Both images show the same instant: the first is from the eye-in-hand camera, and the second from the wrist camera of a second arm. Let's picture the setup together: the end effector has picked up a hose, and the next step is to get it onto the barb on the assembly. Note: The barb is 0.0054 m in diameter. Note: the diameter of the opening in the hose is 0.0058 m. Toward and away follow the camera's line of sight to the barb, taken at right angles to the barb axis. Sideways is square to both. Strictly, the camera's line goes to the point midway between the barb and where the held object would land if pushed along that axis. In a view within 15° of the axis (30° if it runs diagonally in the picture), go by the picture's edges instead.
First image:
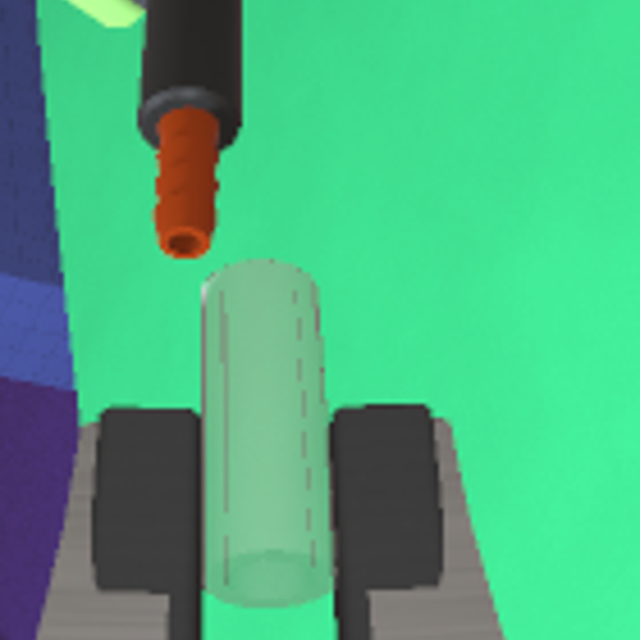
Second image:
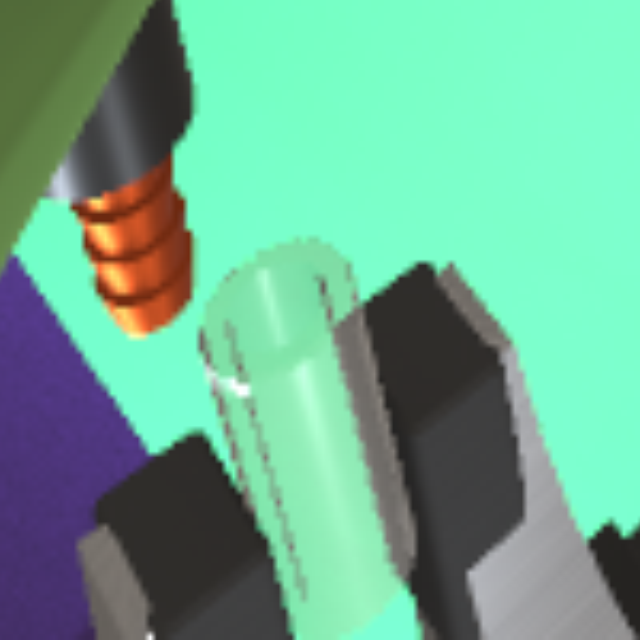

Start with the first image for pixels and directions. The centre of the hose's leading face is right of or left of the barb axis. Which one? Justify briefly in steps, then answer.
Leading end at (259, 292), barb at (184, 243)
Gap along the axis ≈ 5.8 mm
Pushed straight on, it lands at (258, 237)
Its miss has a component of 74.1 px right
Scale that way ≈ 12.49 px/mm
Offset = 74.1 / 12.49 = 5.9 mm
Final answer: right
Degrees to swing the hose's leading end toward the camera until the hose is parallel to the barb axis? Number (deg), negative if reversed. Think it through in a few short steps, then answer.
If it were straight, the hose would be seen about 51° from end-on
It's seen about 51° from end-on
Its rear end leans 51 - 51 = 0°
Final answer: 0
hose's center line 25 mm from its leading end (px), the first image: (269, 567)
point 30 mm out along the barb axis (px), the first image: (173, 561)
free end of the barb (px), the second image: (155, 300)
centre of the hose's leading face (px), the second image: (276, 305)
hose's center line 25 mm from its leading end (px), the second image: (343, 555)
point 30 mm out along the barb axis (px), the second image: (241, 616)
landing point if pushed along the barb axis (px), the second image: (260, 240)
